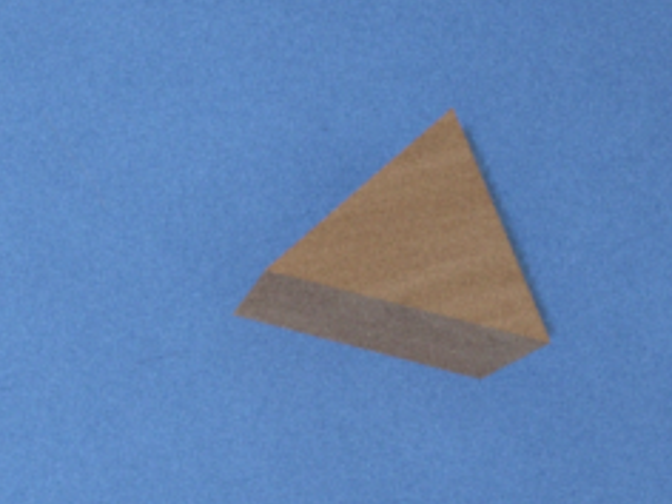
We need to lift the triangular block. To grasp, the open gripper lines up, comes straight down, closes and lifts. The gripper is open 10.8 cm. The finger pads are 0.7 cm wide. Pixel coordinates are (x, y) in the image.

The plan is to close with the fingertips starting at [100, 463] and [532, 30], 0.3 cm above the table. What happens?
It's held firmly, and lifts cleanly.
